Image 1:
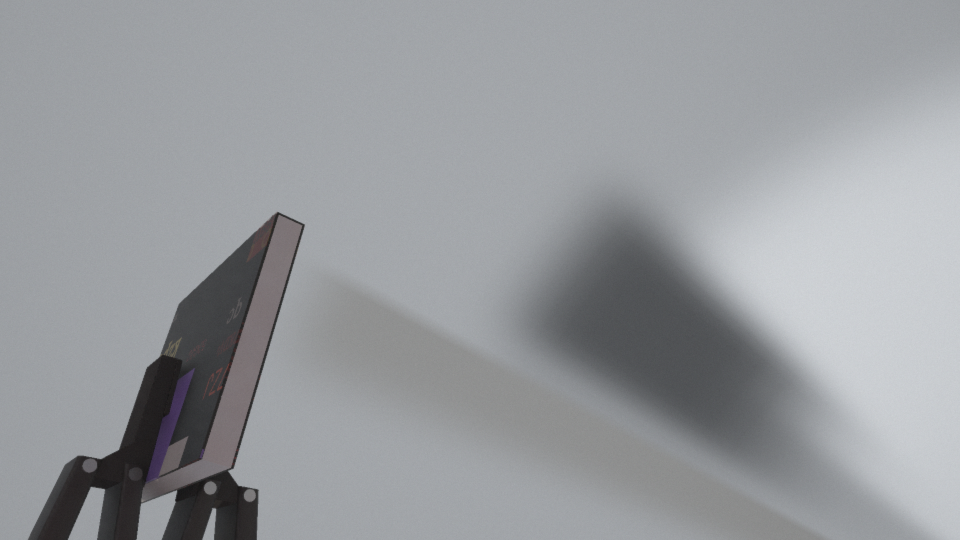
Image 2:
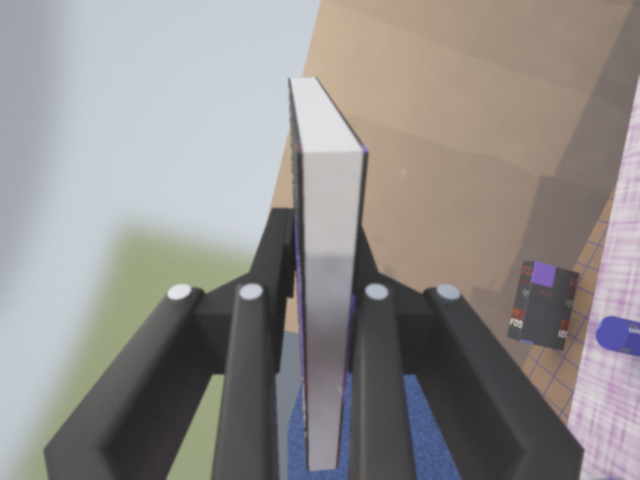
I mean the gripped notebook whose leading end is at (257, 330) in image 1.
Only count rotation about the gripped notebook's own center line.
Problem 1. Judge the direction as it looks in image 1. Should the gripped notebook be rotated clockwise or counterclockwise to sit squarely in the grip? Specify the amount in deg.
counterclockwise, 5 deg

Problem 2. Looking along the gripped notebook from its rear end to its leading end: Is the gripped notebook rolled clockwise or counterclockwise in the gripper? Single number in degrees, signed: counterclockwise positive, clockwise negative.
5
